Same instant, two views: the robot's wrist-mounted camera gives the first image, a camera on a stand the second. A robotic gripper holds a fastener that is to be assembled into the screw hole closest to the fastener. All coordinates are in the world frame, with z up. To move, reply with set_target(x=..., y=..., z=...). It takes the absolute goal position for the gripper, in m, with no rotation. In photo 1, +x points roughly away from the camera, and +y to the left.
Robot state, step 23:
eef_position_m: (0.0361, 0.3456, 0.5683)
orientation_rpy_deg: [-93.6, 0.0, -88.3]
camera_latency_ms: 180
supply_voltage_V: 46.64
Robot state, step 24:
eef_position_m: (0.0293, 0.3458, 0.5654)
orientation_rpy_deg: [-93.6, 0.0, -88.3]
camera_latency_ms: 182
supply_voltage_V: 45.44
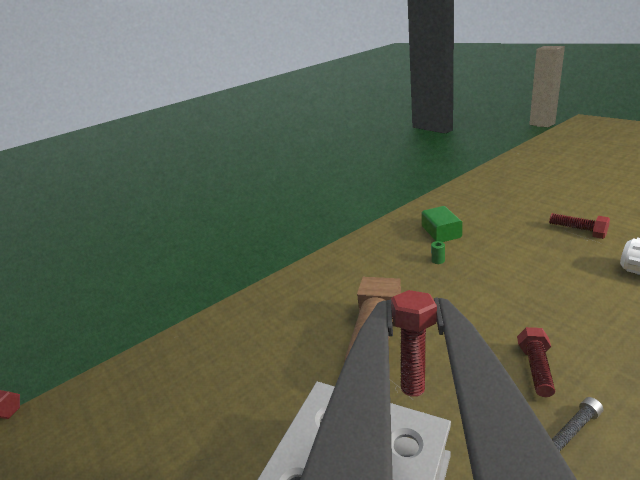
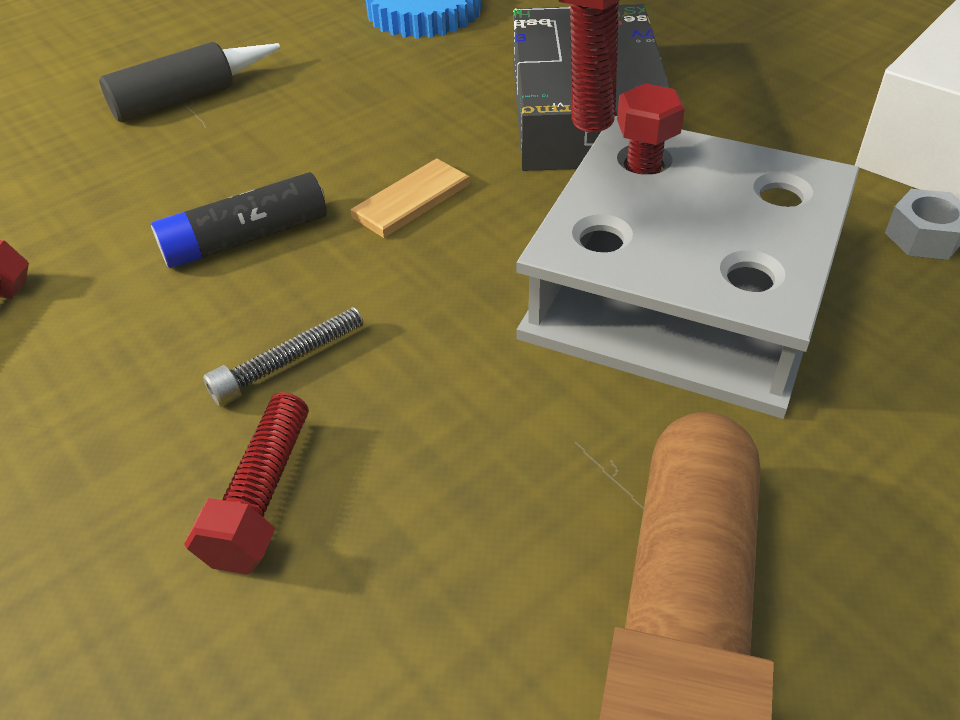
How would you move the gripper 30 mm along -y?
set_target(x=0.0293, y=0.3158, z=0.5654)
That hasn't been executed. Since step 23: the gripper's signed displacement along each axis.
(-0.0068, 0.0002, -0.0029)
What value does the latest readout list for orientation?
[-93.6, 0.0, -88.3]
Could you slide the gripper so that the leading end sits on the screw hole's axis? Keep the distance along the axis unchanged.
set_target(x=0.0278, y=0.3501, z=0.5654)
